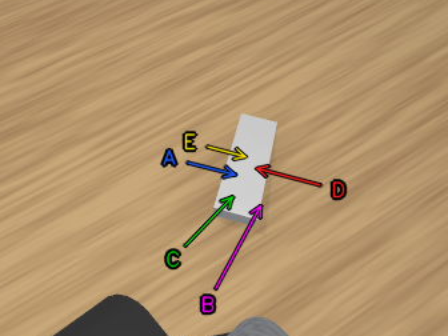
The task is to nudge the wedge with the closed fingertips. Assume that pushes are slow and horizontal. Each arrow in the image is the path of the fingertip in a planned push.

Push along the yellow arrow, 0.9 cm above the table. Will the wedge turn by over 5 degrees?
Yes

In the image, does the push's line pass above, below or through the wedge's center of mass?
Above it

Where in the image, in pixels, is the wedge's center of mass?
(244, 177)

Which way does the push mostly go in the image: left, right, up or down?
right
